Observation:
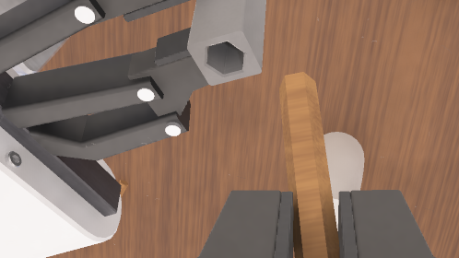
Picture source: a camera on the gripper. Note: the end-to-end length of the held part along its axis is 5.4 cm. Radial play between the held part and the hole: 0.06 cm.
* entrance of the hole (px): (225, 59)
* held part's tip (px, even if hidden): (297, 83)
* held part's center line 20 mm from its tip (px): (305, 155)
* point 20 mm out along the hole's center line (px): (217, 121)
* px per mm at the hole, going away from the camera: 3.5
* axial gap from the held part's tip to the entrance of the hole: 8.2 mm
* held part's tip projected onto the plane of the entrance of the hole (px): (297, 59)
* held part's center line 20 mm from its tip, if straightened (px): (296, 151)

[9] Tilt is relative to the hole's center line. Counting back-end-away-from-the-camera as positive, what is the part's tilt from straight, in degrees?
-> 4 degrees

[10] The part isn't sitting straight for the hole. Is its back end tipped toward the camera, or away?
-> Away

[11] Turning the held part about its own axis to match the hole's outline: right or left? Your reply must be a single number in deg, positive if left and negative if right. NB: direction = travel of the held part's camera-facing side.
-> +7

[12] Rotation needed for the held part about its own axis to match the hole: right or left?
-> left

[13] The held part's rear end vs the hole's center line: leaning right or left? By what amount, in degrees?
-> 6° right

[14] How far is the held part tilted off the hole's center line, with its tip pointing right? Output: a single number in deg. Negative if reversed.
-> -6
